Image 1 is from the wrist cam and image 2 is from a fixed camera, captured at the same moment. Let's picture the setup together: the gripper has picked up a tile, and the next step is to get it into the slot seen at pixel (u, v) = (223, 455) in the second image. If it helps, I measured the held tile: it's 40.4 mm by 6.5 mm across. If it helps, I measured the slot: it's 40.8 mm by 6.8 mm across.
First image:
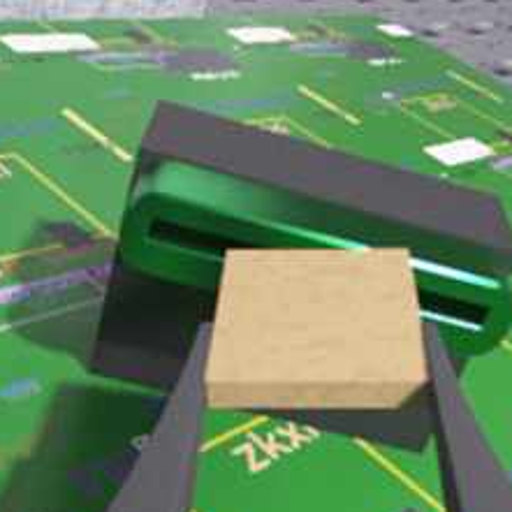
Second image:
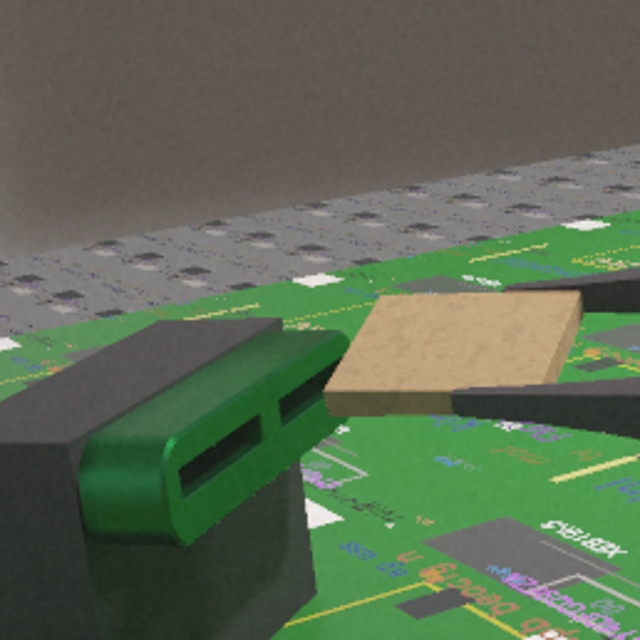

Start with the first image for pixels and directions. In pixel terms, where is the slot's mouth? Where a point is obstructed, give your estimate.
(225, 249)

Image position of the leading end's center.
(317, 261)

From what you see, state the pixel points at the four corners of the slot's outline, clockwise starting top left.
(150, 217), (304, 258), (297, 279), (145, 239)

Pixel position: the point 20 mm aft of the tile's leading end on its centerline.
(317, 309)

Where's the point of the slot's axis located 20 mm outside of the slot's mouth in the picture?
(218, 289)

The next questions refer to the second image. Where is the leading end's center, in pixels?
(355, 353)

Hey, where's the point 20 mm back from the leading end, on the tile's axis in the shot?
(439, 352)

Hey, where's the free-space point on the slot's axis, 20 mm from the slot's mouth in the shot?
(306, 455)

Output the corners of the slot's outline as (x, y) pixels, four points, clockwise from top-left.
(179, 469), (260, 414), (263, 441), (183, 500)

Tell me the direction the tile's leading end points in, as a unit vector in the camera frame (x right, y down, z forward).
[-0.94, 0.01, 0.33]

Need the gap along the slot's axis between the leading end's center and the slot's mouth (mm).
26.1

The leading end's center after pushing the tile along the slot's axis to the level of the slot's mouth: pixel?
(250, 355)

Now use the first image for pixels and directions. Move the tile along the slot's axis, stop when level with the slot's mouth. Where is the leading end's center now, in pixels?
(317, 209)

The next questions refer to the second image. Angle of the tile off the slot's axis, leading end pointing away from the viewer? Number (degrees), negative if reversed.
0

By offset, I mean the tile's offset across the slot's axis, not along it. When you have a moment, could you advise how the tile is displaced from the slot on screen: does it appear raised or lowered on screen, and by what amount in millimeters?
Raised, 22.5 mm

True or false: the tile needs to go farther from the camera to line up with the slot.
False

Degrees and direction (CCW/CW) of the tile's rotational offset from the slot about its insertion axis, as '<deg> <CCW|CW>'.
17 CCW

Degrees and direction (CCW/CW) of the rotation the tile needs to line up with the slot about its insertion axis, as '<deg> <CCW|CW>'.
17 CW
